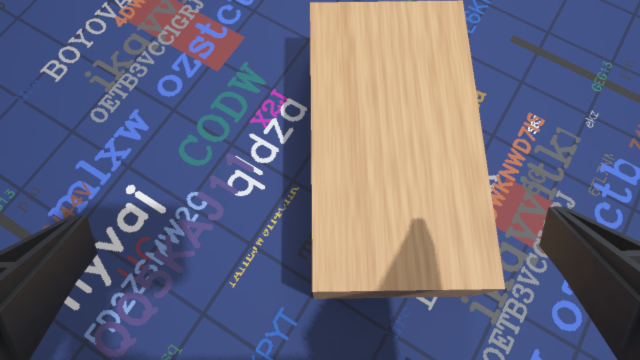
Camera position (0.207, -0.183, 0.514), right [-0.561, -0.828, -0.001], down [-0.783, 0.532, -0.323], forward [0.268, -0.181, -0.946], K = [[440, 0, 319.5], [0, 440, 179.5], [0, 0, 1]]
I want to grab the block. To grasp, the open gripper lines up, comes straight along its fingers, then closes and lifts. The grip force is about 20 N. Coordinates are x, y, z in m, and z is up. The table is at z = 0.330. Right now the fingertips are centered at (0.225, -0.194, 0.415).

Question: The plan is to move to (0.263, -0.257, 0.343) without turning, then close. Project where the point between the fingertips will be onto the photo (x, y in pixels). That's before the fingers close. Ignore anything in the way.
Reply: (389, 115)

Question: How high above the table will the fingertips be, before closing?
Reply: 0.013 m

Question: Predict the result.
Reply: It's held firmly, and lifts cleanly.

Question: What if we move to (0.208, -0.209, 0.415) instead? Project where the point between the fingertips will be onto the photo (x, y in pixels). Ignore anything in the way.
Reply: (414, 256)

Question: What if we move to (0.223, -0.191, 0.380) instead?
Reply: (313, 266)
